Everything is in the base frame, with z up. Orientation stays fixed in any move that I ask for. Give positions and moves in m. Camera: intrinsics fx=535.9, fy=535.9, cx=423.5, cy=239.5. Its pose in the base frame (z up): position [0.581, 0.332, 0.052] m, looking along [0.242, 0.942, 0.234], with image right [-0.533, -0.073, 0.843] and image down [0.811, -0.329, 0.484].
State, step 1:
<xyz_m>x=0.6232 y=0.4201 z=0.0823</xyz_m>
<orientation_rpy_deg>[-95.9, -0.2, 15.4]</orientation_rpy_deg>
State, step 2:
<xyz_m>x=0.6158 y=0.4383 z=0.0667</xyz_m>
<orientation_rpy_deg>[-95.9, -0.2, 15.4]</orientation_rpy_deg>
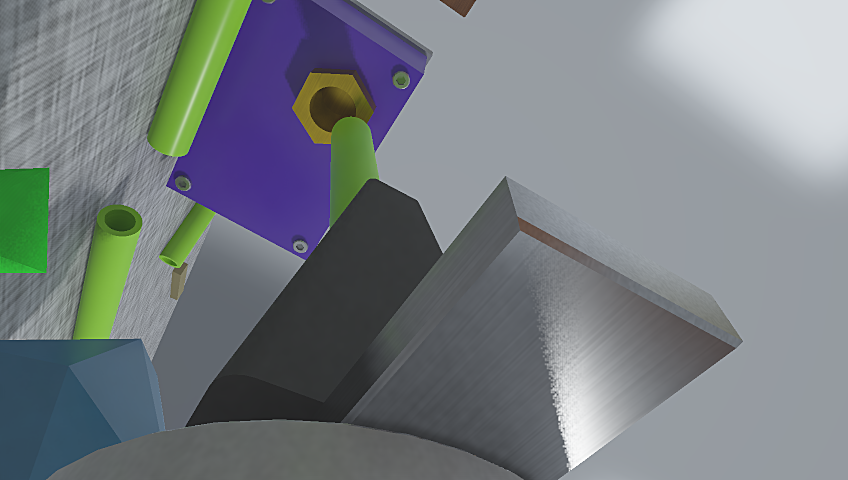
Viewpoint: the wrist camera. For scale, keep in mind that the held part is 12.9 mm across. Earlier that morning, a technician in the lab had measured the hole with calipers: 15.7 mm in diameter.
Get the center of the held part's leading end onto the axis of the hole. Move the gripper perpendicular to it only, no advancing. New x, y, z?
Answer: x=0.6150 y=0.4381 z=0.0574
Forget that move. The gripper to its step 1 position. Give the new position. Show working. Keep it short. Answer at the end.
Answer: Now at x=0.6158 y=0.4383 z=0.0667
Move by x=0.0074 y=-0.0182 z=0.0156
x: 0.6158 + 0.0074 = 0.6232
y: 0.4383 - 0.0182 = 0.4201
z: 0.0667 + 0.0156 = 0.0823
Answer: x=0.6232 y=0.4201 z=0.0823
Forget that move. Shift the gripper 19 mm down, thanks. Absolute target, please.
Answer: x=0.6158 y=0.4383 z=0.0477
